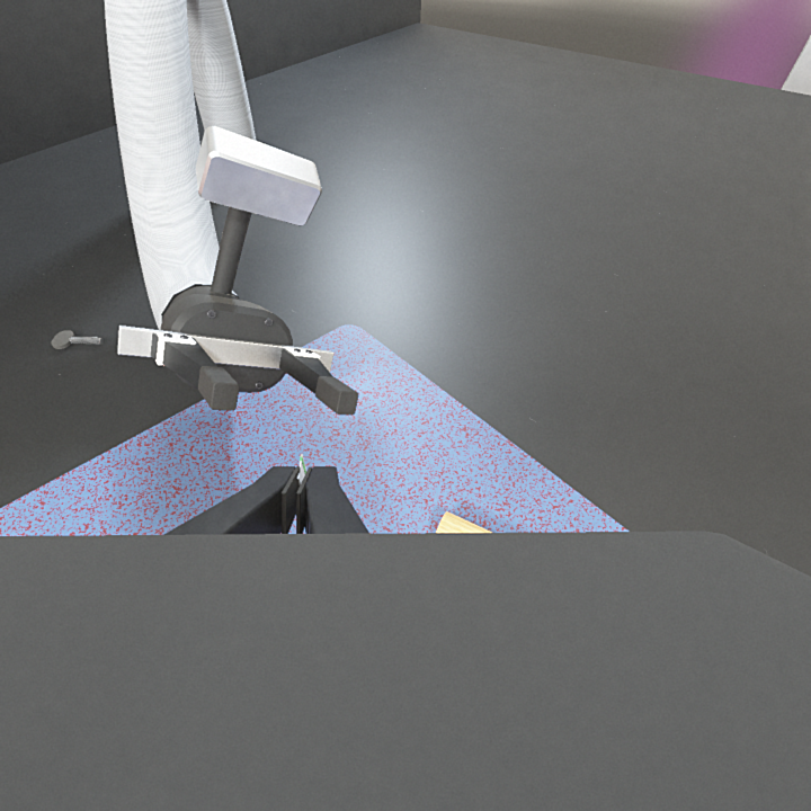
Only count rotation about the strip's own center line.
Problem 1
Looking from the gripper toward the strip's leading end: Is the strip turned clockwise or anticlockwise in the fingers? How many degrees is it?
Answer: anticlockwise, 14 degrees

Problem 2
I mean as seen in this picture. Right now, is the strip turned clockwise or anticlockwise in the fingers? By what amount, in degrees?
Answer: anticlockwise, 14 degrees

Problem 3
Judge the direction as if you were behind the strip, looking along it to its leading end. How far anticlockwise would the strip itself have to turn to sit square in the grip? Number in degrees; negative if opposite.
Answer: -14
